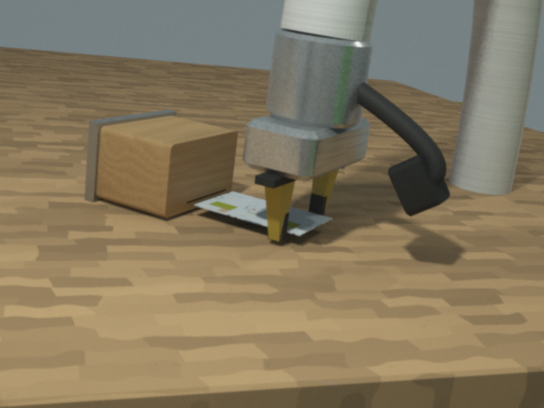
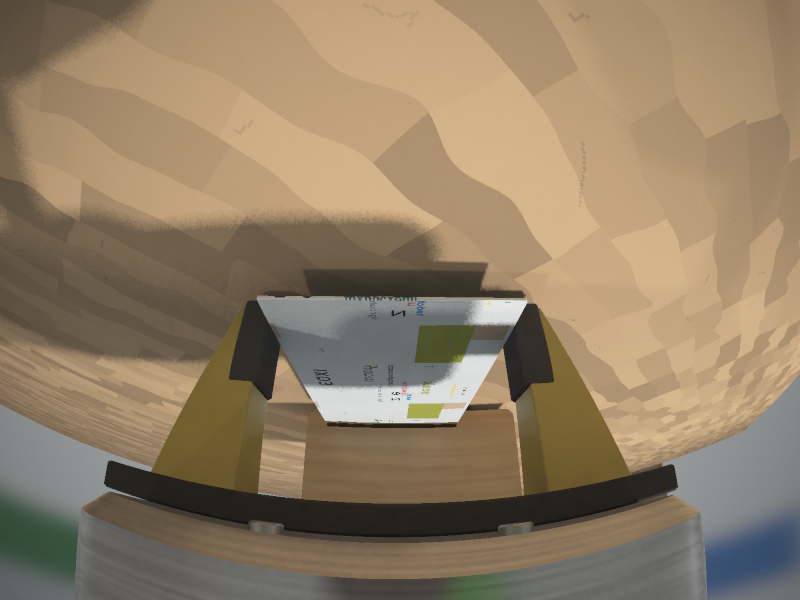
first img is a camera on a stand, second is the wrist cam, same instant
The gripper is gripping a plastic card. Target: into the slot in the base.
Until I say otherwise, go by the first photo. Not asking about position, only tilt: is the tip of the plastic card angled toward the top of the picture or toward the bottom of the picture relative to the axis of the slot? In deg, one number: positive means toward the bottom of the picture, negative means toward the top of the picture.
0

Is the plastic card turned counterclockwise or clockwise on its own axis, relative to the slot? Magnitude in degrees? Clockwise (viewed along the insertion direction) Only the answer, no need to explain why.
0°

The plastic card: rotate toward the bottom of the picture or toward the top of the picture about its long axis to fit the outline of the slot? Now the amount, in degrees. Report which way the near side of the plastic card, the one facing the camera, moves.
0°
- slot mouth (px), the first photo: [207, 196]
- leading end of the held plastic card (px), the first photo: [214, 198]
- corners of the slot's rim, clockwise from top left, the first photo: [187, 201], [226, 188], [225, 191], [186, 204]
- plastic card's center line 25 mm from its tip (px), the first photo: [242, 206]
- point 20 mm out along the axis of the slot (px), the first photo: [229, 202]
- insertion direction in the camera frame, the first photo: [-0.87, -0.24, 0.43]
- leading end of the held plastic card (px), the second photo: [391, 421]
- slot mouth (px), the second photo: [391, 426]
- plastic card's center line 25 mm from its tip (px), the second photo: [391, 402]
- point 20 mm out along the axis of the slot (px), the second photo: [391, 412]
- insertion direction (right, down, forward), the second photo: [-0.02, 0.58, 0.82]
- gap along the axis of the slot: 0.61 cm
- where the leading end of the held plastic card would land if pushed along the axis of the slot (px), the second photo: [391, 425]
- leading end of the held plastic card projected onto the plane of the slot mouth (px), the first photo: [207, 196]

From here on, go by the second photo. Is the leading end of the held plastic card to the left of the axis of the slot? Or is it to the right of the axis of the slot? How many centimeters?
0.01 cm left
